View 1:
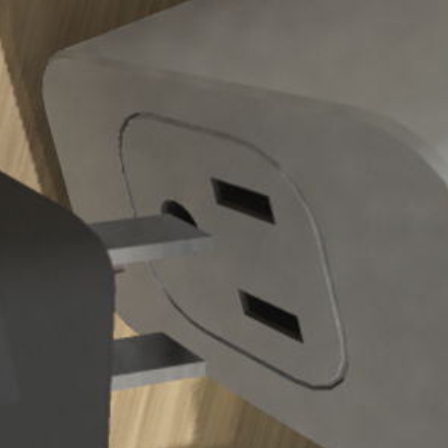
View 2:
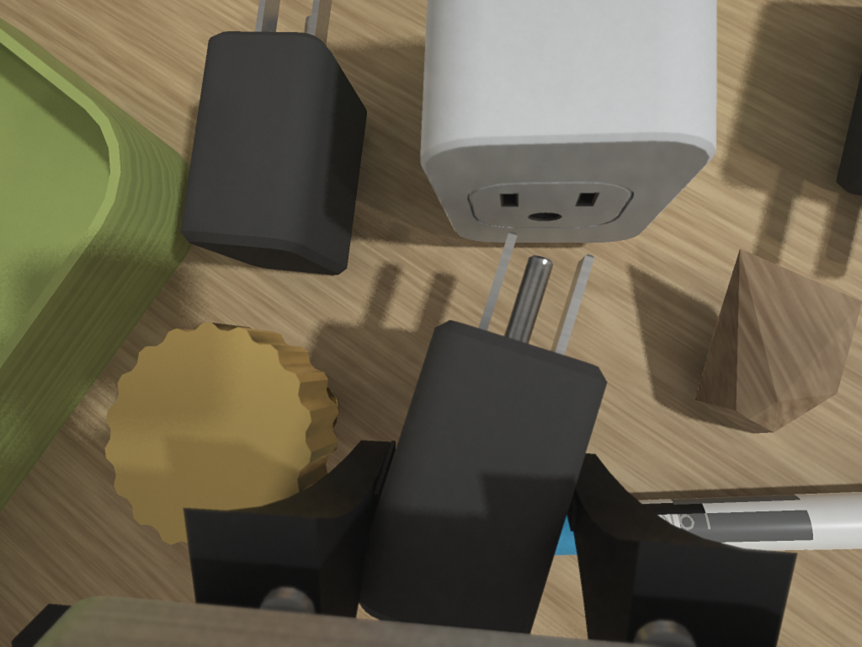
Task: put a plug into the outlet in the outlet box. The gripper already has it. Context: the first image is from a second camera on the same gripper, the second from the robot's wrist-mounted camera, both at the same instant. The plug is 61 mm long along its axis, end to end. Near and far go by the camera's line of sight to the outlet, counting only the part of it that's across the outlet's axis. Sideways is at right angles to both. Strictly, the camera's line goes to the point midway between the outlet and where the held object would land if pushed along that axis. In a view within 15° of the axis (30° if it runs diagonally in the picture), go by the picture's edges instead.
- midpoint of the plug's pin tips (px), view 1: (154, 272)
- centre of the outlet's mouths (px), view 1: (218, 242)
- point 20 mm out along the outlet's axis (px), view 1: (52, 315)
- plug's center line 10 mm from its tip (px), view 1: (68, 284)
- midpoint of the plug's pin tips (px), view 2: (545, 252)
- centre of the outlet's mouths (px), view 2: (546, 208)
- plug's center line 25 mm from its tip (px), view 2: (502, 388)
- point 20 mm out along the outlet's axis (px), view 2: (543, 321)
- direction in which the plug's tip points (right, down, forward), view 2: [0.31, -0.95, 0.04]
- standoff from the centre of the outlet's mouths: 8.0 mm
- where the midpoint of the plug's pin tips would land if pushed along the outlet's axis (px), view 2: (546, 208)
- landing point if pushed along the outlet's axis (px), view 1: (219, 243)
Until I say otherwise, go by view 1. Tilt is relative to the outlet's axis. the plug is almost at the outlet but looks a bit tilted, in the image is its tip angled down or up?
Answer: its tip is angled down.
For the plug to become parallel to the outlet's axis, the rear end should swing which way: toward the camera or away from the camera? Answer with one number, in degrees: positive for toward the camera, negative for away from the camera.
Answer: -9
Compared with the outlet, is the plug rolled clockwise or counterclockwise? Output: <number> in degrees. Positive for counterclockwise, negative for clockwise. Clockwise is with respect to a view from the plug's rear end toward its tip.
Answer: -4
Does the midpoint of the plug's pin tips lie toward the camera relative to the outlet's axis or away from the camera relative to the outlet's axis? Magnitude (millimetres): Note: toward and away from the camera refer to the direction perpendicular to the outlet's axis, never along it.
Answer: 0.1 mm toward
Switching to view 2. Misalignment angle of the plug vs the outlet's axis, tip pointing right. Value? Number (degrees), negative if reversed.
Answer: 15
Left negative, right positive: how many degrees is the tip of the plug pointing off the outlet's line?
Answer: 15°
